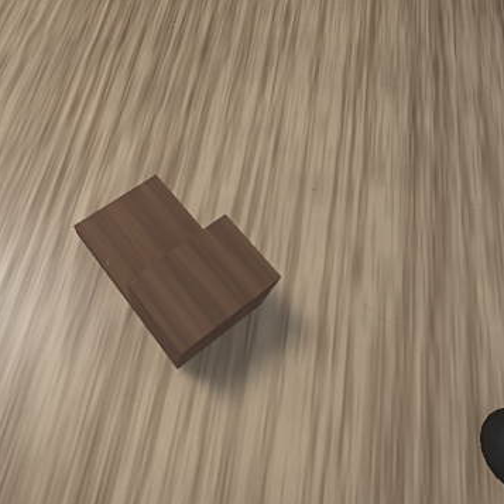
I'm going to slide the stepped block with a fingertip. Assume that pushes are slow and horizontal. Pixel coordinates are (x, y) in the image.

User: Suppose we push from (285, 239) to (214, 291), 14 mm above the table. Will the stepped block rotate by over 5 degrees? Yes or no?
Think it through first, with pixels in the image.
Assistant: In the image, it goes mostly left.
The center of mass is at (185, 279).
The push's line passes below the center of mass.
Pushing left, below the center of mass, turns it clockwise.
Answer: Yes
